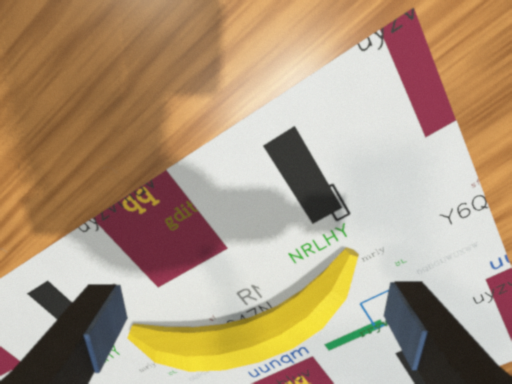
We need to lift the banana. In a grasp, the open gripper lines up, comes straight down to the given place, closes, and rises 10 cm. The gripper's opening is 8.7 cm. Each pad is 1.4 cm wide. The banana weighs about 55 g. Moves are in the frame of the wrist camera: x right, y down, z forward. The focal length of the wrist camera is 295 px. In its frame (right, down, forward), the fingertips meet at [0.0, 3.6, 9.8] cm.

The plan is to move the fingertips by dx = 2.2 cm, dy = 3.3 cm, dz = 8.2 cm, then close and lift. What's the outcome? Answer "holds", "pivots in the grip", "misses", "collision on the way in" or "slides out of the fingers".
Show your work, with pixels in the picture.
Open fingertips: [220, 305] and [363, 303]
Their height above the table: 0.8 cm
Way in: clear.
The fingers overlap it by 1.5 cm from their tips.
Width at the pads: 4.9 cm
Once gripped, the pads press on it about 5° from head-on.
Weight: about 55 g
Center of mass: [250, 329], 3.7 cm horizontally from the middle of where it's gripped
The pads can hold that.
Answer: holds

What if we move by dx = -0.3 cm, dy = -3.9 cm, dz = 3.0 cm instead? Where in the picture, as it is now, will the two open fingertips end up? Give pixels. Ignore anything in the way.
[148, 186] and [349, 185]

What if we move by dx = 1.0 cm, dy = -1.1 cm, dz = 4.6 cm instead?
[186, 243] and [364, 242]

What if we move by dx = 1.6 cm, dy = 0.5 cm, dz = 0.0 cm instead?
[171, 317] and [432, 314]

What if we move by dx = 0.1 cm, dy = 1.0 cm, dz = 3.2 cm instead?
[160, 297] and [357, 295]

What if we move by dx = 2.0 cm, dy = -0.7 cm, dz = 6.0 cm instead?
[212, 247] and [374, 245]
